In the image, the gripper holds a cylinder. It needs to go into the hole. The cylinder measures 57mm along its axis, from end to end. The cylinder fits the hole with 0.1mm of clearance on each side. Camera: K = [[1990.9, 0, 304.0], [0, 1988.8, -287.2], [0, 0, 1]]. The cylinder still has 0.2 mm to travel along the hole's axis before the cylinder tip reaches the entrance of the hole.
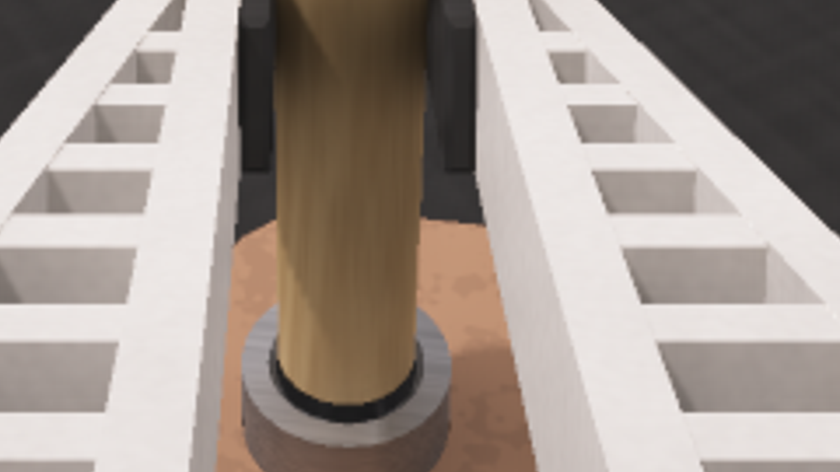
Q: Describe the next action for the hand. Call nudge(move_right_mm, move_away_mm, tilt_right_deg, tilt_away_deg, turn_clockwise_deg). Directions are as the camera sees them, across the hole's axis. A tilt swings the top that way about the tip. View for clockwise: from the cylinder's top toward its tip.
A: nudge(0.0, 0.0, 0, 0, 0)
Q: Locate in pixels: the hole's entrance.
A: x=346, y=361
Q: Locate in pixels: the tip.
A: x=346, y=360
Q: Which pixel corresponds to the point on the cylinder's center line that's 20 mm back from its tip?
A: x=349, y=164
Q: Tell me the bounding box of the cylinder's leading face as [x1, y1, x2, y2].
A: [293, 319, 399, 402]
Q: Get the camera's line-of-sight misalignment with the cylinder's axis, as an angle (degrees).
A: 42
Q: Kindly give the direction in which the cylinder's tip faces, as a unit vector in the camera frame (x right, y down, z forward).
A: [0.00, 0.87, 0.50]
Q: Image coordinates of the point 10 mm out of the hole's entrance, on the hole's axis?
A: x=347, y=266
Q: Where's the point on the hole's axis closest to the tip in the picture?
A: x=346, y=359
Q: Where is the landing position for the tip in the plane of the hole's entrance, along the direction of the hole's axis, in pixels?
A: x=346, y=361
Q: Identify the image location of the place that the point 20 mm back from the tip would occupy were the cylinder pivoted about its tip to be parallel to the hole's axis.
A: x=349, y=162
